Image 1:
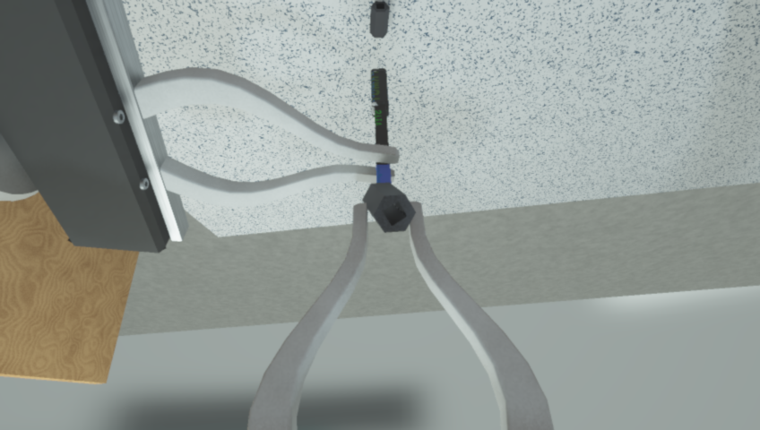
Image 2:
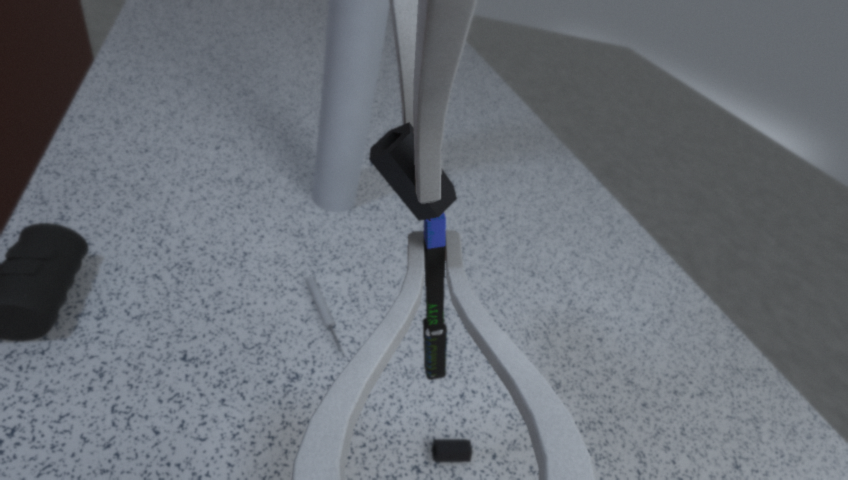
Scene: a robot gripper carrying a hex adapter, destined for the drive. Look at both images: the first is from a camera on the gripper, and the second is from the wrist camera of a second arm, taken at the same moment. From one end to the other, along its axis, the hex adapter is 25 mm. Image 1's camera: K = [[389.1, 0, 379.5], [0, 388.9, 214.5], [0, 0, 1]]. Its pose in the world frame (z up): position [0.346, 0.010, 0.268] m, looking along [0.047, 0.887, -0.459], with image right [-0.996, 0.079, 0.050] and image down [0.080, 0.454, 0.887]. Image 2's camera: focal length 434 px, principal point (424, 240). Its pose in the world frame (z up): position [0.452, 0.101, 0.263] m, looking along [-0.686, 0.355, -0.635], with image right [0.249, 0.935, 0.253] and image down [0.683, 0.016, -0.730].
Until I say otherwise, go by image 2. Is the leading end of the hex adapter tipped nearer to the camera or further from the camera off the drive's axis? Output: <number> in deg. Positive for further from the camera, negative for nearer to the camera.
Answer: -6
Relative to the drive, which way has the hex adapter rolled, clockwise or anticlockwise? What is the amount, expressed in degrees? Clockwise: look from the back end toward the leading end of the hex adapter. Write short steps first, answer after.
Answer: Across its leading end, its midline runs from (420, 220) to (453, 187)
Matched to the drive, that would run from (417, 216) to (457, 190)
So it's rolled about 25° anticlockwise
Answer: anticlockwise, 25°
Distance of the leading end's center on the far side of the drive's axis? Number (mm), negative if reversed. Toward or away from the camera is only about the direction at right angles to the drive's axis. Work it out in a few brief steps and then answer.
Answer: Image 2: leading end at (436, 203), drive at (434, 213)
Image 1: leading end at (380, 198), drive at (384, 189)
Let g be the gap along the axis, d the offset away from image 2's camera, and s the offset to the right in image 2
s ≈ 0.8 mm
In image 2 it looks 2.9 mm out along the axis: 0.75 g + 0.66 d = 2.9
In image 1 it looks -1.8 mm across the axis (right is positive): 0.98 d - 0.22 s = -1.8
Solving: g = 5.3 mm, d = -1.7 mm
Answer: -1.7
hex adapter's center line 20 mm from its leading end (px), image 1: (391, 210)
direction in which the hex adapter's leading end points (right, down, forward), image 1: [-0.21, -0.26, 0.94]
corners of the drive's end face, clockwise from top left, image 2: (422, 208), (441, 205), (446, 218), (426, 221)
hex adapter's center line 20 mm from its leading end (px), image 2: (399, 154)
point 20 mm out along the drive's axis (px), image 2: (434, 161)
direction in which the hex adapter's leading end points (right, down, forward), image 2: [0.55, 0.66, 0.52]
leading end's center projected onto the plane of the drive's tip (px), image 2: (436, 216)
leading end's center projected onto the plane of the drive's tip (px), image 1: (380, 189)
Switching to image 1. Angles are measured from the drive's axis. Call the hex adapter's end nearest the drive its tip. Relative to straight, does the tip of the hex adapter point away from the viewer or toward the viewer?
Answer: away
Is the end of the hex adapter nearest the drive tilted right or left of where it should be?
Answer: left
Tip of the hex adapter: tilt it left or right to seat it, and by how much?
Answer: Right by 12°
